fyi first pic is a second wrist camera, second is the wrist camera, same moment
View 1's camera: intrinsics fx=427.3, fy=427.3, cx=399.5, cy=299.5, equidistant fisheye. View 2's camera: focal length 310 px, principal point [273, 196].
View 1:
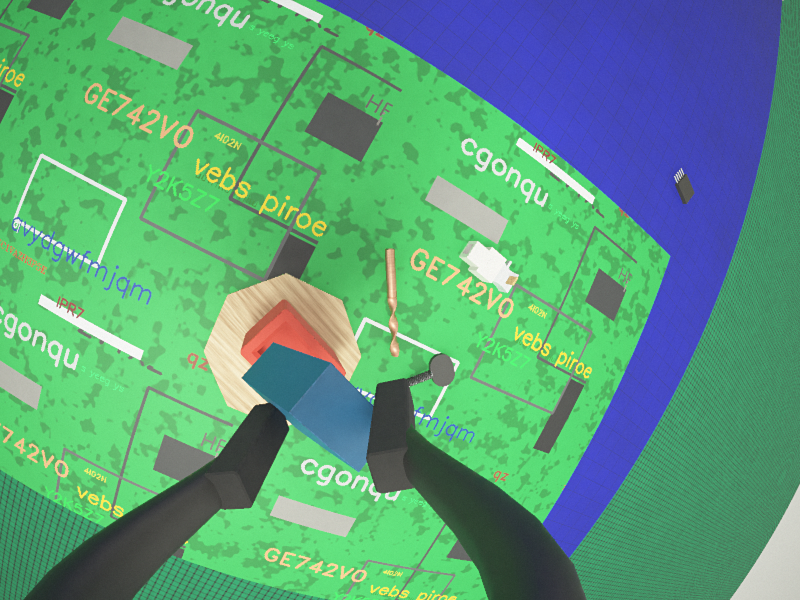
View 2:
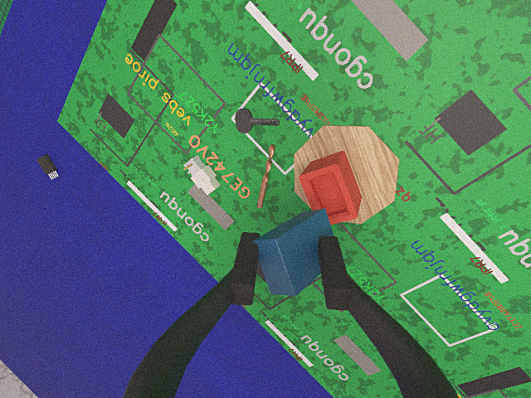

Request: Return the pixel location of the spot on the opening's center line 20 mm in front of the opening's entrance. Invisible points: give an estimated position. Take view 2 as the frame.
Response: [322, 208]
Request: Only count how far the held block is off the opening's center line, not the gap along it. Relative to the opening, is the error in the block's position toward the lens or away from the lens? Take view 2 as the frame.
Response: Away from the lens
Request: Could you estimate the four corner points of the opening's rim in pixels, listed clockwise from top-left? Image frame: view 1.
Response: [256, 352], [285, 326], [329, 373], [302, 398]
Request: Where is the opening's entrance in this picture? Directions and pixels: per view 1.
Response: [293, 363]
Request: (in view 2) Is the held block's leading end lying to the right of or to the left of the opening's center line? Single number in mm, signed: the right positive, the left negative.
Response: 5.7
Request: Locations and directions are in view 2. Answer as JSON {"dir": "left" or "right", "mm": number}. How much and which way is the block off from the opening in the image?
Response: {"dir": "right", "mm": 5.7}
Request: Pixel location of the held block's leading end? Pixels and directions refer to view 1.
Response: [284, 386]
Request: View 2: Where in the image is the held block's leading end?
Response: [321, 233]
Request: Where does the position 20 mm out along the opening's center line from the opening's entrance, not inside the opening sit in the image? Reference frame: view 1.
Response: [295, 375]
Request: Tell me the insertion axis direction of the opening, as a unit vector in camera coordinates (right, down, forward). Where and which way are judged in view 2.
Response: [0.33, -0.38, 0.86]
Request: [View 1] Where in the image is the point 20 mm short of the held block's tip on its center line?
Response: [306, 399]
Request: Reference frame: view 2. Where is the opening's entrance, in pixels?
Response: [327, 197]
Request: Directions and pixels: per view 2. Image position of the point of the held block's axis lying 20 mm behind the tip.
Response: [303, 246]
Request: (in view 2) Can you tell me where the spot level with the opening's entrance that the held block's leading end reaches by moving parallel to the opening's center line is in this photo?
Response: [333, 204]
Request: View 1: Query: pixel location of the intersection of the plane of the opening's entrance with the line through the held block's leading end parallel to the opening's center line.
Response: [281, 356]
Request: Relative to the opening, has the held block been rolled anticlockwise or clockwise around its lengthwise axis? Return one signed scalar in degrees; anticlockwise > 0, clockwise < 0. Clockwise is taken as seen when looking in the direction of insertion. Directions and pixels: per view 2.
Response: 0
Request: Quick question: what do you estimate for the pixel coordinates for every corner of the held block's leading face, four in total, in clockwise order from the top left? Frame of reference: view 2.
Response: [302, 211], [325, 208], [341, 255], [317, 256]
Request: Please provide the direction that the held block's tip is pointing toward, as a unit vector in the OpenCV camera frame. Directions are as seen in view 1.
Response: [-0.60, -0.03, 0.80]
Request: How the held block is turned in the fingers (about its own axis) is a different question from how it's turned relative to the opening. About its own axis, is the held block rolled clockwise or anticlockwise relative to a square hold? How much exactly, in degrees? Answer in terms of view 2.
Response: 27° anticlockwise
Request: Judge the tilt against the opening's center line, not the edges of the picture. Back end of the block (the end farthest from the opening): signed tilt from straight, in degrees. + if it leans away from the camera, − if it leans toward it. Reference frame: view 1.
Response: -3°
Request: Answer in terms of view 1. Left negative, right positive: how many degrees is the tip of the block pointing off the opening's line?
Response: -20°
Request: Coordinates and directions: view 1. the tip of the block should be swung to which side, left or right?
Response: right
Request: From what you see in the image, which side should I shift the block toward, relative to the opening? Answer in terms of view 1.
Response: The right
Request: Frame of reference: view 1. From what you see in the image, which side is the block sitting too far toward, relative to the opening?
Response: The left
